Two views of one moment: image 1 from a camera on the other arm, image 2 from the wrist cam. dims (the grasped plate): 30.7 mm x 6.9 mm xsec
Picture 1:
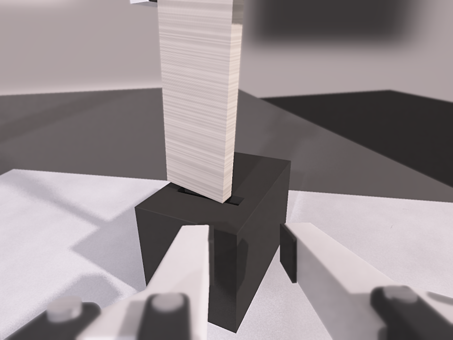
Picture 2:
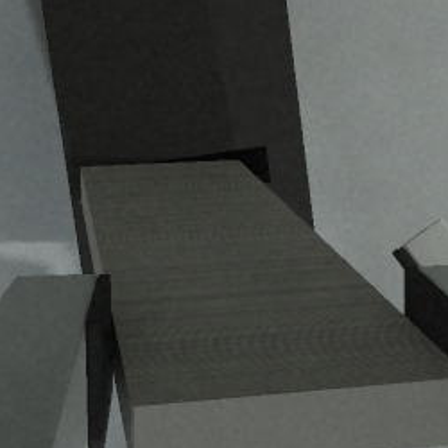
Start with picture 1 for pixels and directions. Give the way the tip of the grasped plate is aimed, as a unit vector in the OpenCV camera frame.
[-0.05, 0.87, 0.49]

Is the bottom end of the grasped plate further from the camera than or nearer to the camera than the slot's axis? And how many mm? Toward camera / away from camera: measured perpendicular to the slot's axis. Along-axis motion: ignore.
3.1 mm further

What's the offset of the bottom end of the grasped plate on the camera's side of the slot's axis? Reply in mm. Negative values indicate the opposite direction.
-3.1

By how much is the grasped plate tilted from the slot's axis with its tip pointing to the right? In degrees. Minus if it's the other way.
-3

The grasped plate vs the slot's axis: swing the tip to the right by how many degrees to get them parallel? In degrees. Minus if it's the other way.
3

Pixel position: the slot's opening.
[209, 194]

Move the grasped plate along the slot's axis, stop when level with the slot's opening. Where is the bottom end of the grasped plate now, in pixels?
[198, 191]

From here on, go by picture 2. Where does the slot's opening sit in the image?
[190, 175]

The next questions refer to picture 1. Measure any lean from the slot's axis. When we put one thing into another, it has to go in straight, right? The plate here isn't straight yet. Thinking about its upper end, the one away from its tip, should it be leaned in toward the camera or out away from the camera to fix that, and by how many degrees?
Out away from the camera, 6 degrees.

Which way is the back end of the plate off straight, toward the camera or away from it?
Toward the camera, by 6°.

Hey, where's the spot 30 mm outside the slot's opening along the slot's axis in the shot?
[207, 129]

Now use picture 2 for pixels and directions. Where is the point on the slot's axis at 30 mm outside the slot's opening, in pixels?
[201, 206]

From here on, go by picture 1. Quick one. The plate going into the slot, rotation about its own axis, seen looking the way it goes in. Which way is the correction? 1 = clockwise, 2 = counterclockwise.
2

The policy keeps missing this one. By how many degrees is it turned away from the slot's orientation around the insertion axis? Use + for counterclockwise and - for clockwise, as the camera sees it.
-7°

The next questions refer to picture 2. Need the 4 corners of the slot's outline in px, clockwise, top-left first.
[108, 168], [266, 145], [270, 182], [113, 205]

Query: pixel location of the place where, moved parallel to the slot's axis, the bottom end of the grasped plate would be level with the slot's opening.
[160, 178]

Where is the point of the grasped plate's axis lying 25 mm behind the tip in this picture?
[180, 214]

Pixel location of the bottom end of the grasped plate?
[160, 180]

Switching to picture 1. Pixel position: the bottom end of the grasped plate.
[198, 188]
